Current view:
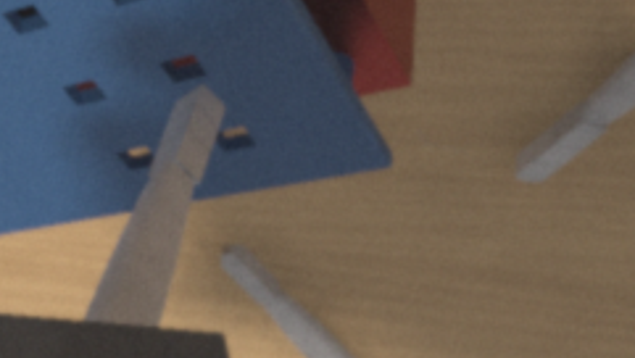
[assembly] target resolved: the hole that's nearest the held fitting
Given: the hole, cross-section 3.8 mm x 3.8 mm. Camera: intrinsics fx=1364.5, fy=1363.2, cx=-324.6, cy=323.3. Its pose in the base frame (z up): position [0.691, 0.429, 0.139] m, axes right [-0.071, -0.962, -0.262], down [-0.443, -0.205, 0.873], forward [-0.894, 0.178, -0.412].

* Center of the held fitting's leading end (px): (203, 95)
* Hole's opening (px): (183, 69)
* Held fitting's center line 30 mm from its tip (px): (141, 269)
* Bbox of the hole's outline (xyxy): [158, 54, 208, 83]
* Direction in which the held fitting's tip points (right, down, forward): [0.44, -0.64, 0.63]
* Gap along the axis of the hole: 4.6 mm
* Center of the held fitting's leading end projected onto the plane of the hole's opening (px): (208, 61)
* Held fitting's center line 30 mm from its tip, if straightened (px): (172, 344)

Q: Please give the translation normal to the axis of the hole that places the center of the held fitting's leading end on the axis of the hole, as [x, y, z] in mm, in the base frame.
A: [-2.0, 2.1, 0.0]

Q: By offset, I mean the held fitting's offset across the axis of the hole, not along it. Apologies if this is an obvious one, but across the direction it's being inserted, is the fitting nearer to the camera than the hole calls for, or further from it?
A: nearer

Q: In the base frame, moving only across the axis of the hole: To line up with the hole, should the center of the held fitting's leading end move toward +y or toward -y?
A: +y

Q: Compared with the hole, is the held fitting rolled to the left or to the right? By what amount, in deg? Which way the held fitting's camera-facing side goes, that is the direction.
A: Unclear from this view: somewhere between 43 deg left and 12 deg left. I'd look again from closer, or from another side.

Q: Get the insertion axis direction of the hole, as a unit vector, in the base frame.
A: [0.00, 0.00, -1.00]

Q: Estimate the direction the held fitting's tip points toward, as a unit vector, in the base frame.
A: [-0.31, -0.18, -0.93]

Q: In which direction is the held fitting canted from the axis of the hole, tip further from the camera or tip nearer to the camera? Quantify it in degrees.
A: Further, 20 deg

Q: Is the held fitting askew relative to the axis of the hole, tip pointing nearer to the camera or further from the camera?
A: Further

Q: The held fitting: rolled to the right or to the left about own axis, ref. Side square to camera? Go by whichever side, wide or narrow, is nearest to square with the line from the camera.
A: Right

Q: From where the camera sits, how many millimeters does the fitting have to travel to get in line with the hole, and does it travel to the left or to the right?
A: 2.4 mm, to the left

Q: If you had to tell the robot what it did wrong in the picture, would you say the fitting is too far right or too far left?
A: I'd say it's too far right.

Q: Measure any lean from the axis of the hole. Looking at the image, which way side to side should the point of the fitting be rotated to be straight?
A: Left

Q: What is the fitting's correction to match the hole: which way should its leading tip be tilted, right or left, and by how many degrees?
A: Left, 7 degrees
